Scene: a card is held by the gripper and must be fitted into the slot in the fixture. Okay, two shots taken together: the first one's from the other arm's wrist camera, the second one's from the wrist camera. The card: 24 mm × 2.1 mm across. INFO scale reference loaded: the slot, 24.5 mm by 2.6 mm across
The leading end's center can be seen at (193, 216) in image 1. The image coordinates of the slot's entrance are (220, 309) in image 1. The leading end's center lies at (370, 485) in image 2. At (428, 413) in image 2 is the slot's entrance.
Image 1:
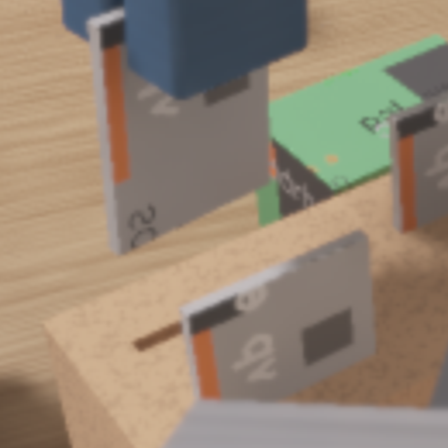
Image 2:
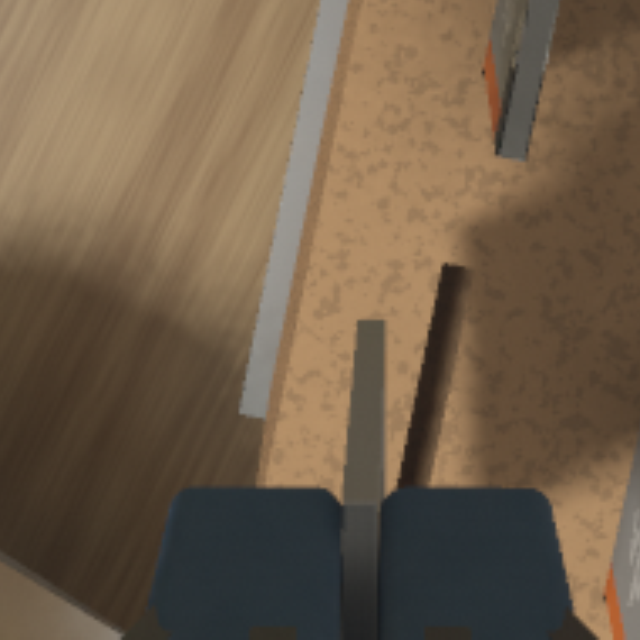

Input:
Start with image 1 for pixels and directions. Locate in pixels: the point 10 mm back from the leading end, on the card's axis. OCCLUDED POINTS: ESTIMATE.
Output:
(189, 150)

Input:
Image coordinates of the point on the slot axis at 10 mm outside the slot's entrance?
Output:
(212, 251)

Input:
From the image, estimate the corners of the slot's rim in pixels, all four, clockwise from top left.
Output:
(130, 342), (297, 267), (306, 277), (139, 353)

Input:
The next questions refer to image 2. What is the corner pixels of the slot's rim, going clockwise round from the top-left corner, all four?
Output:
(442, 262), (474, 268), (413, 562), (381, 556)

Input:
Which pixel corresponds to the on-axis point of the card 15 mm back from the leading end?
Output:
(365, 578)

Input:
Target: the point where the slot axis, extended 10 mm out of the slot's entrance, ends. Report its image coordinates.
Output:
(429, 476)

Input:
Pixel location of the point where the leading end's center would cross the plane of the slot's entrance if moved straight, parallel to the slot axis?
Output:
(373, 403)

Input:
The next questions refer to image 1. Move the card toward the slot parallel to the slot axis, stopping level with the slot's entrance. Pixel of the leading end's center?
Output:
(204, 291)

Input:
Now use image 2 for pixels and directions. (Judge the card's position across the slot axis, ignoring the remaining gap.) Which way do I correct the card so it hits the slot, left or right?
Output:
right

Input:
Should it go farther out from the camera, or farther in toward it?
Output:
Farther out from the camera, 0.8 mm.

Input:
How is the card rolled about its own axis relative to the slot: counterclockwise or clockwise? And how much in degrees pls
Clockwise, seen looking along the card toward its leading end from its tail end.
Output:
11° counterclockwise

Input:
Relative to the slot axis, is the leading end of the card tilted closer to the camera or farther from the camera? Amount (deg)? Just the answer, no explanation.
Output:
5° farther

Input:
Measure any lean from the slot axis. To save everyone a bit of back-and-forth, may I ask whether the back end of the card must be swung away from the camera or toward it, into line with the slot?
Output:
Away

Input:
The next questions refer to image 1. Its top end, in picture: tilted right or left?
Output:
right

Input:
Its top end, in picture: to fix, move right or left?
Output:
left

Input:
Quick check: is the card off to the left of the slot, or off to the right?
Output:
It's off to the left.

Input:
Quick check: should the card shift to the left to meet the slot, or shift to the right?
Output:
It should shift to the right.
